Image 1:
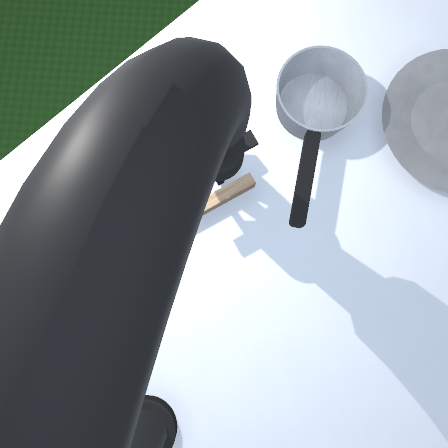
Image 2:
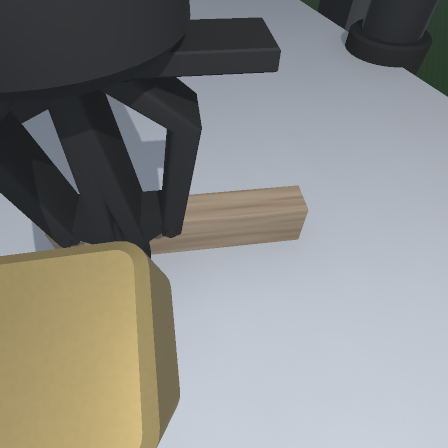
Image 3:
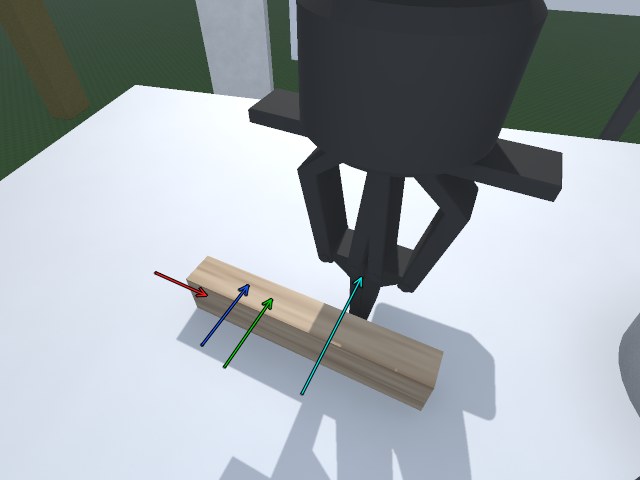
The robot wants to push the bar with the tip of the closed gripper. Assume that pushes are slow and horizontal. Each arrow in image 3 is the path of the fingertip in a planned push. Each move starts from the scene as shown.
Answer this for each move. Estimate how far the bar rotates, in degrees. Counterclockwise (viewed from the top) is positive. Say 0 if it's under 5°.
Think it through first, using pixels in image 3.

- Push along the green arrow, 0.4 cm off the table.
Center of mass: (305, 326)
Path: (224, 366) to (271, 299)
Looking along the push, its line passes 3.0 cm left of the center of mass.
Pushing on the left turns it clockwise.
Answer: -25

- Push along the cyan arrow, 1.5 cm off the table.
Center of mass: (305, 326)
Path: (302, 393) to (361, 277)
Looking along the push, its line passes 1.5 cm right of the center of mass.
Pushing on the right turns it counterclockwise.
Answer: 47
